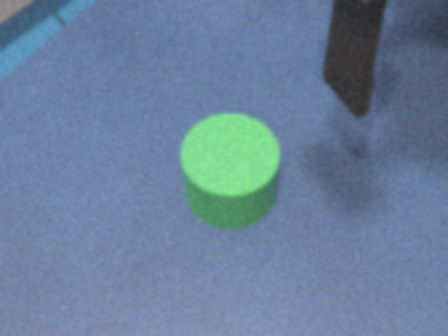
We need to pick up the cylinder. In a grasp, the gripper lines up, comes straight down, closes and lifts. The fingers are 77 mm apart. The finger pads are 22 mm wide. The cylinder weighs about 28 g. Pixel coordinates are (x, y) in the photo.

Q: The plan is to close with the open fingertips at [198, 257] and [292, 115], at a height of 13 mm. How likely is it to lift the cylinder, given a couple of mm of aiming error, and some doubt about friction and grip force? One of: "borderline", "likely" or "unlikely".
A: likely
